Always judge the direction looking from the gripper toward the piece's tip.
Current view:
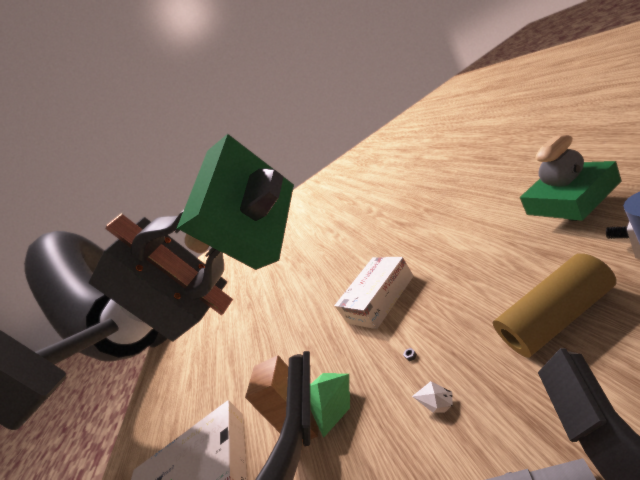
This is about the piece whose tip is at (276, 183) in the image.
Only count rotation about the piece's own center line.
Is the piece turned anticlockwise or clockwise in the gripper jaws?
clockwise

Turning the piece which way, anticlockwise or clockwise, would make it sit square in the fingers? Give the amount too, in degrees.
anticlockwise, 20°
